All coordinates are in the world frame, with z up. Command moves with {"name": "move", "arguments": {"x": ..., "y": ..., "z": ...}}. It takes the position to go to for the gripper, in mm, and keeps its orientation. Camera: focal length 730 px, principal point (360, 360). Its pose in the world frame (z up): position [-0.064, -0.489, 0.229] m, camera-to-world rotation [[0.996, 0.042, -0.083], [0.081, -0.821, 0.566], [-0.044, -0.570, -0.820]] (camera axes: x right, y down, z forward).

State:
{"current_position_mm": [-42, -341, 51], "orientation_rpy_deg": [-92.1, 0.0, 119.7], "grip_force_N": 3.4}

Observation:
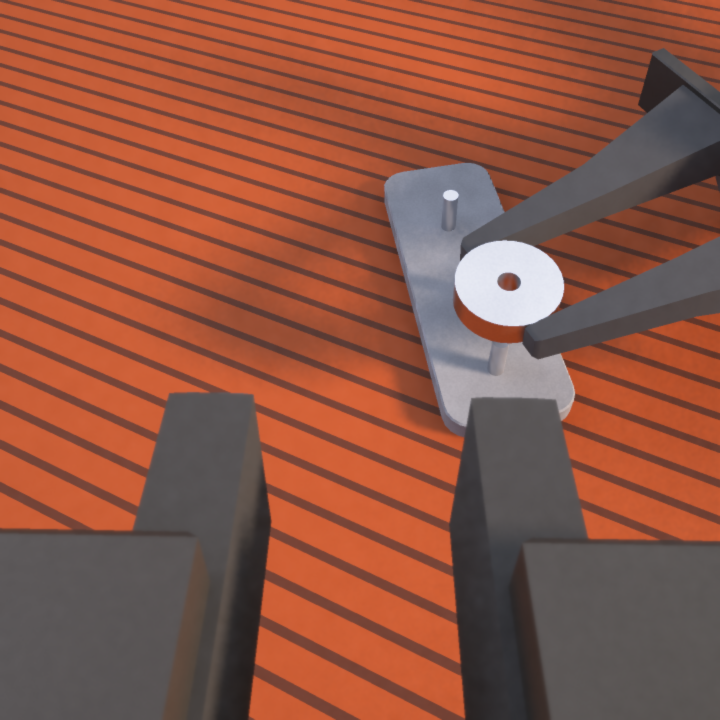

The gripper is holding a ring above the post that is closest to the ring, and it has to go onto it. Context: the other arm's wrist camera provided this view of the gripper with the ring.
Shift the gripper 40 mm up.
{"name": "move", "arguments": {"x": -42, "y": -341, "z": 91}}
